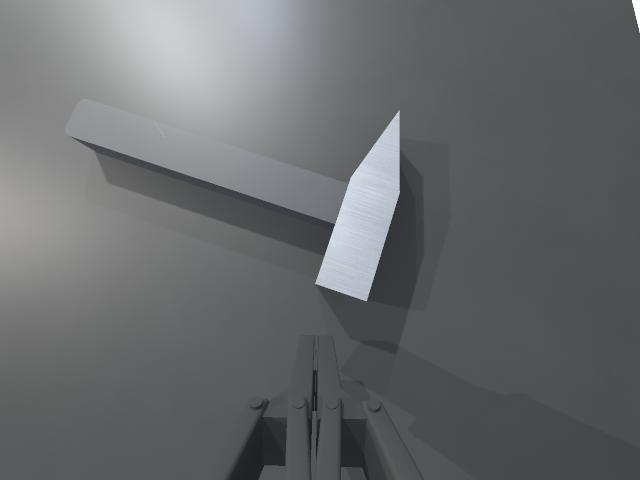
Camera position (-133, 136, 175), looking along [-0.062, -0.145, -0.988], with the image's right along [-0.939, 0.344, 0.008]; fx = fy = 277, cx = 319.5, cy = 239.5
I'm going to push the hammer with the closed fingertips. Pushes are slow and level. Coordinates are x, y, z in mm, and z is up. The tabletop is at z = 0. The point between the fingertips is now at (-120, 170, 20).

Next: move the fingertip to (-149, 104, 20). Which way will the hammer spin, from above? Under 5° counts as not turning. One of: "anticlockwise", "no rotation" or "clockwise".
clockwise

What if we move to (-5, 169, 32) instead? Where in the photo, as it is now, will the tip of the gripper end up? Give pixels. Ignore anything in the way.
(81, 448)

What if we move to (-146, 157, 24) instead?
(354, 312)
